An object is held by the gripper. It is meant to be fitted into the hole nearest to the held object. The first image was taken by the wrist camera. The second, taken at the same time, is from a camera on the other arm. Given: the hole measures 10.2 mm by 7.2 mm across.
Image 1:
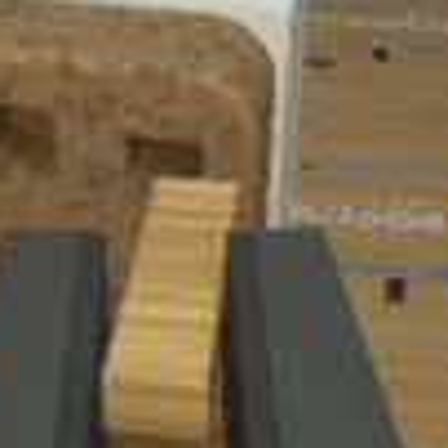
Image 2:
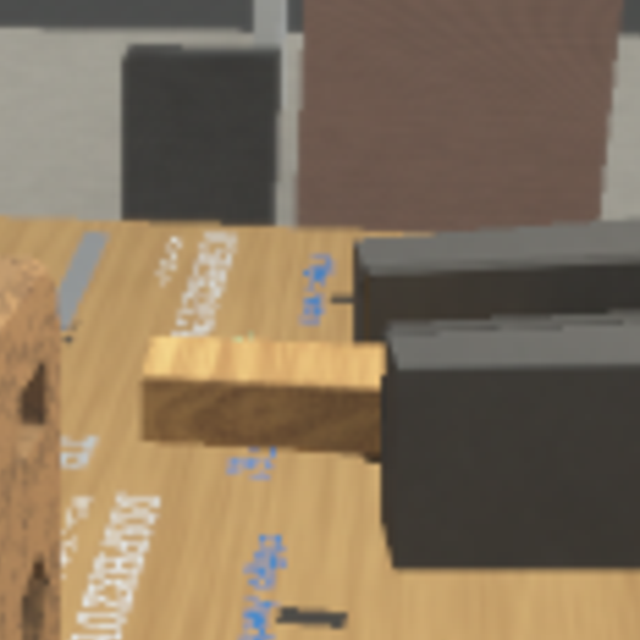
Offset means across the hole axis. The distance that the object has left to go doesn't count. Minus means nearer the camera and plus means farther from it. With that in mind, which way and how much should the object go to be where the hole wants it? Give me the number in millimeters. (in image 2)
-5.2 mm
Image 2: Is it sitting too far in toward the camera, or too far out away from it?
Too far out away from it
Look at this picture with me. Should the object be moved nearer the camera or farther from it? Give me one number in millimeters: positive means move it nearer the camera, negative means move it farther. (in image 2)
+5.2 mm
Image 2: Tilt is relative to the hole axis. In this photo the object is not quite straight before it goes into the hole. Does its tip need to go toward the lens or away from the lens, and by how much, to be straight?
Away from the lens, 4°
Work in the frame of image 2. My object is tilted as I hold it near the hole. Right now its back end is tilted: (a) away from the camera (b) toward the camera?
a
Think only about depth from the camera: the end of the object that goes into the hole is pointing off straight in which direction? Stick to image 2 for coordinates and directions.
Toward the camera
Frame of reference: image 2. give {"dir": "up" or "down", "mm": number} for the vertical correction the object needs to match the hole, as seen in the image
{"dir": "down", "mm": 3.2}
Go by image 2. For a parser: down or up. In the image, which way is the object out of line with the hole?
up
